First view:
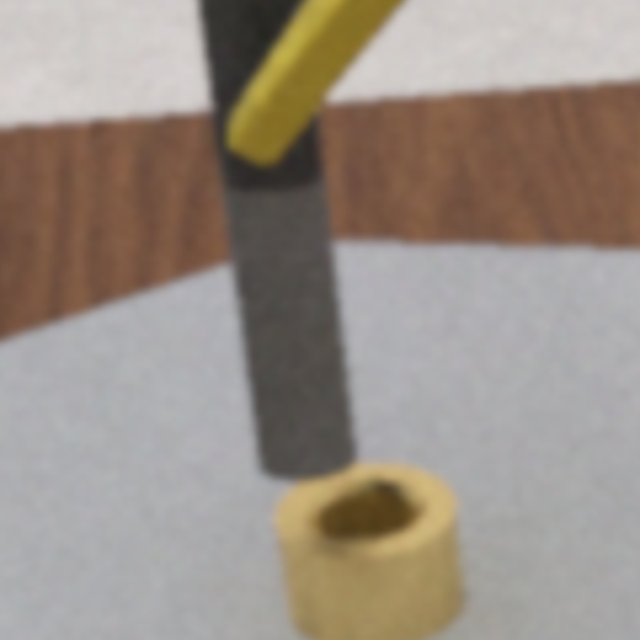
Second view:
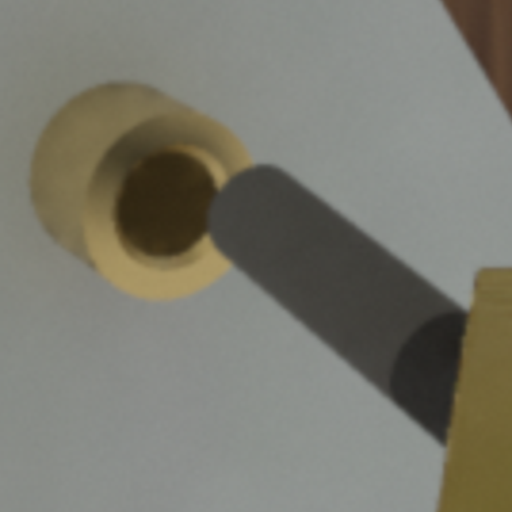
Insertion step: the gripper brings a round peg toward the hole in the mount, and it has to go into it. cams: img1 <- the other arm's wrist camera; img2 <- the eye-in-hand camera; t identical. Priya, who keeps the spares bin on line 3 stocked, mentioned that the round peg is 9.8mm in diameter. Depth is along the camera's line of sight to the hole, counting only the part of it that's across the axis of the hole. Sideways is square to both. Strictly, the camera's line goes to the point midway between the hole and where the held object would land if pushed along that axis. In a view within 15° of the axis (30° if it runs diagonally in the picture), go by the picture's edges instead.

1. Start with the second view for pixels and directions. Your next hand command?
Tilt the round peg's tail end 6° up in the image and 5° towards the camera, pivoting on its tip. Shift the round peg 3.5 mm down in the image and 3.6 mm towards the camera. Then guide it straight in.
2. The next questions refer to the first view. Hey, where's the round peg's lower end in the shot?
(308,462)
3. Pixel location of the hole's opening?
(365,509)
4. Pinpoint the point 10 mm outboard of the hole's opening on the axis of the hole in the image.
(355,425)
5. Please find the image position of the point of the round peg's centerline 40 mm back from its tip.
(259,68)
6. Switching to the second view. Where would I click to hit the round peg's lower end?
(254,213)
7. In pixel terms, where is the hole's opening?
(173,208)
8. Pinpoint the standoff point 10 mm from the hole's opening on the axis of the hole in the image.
(226,241)
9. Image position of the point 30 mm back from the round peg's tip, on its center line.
(442,367)
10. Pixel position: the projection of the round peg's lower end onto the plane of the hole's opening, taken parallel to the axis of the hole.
(220,193)
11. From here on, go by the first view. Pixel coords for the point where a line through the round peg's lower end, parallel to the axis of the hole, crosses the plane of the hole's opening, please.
(315,515)
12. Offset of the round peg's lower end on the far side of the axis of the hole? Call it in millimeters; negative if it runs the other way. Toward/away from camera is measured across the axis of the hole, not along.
0.0
